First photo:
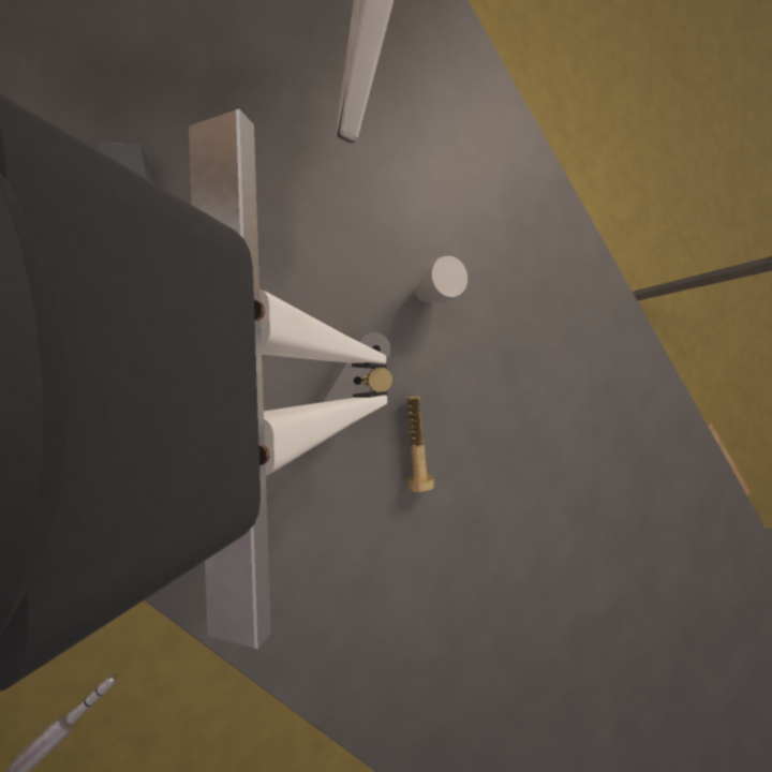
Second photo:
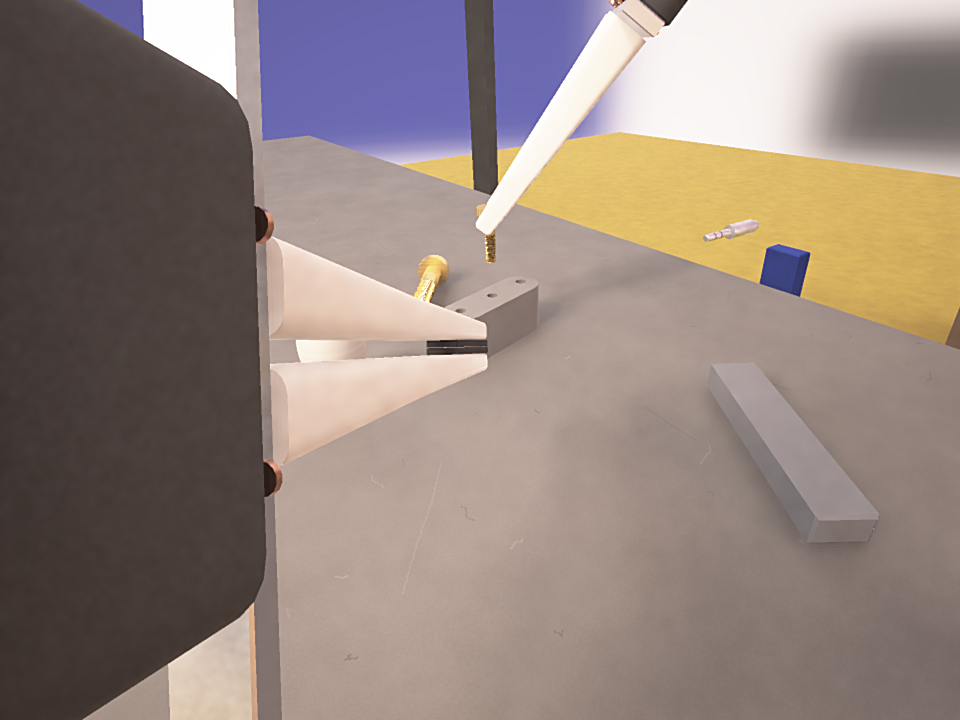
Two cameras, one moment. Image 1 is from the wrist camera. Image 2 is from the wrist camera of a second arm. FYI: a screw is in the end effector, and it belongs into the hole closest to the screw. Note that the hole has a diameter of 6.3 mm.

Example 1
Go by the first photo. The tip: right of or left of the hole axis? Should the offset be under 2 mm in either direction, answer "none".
none
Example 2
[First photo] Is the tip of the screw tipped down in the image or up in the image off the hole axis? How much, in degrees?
0°
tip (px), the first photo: [365, 380]
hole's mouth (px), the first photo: [357, 380]
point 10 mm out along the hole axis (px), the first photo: [361, 380]
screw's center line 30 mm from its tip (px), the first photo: [379, 379]
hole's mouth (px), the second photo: [492, 295]
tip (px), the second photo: [491, 261]
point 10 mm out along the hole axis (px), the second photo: [491, 279]
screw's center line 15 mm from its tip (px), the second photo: [490, 235]
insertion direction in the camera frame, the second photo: [0.04, 0.87, 0.48]
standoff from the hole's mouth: 21.0 mm
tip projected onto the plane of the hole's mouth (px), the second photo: [492, 295]
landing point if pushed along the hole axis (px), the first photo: [357, 380]
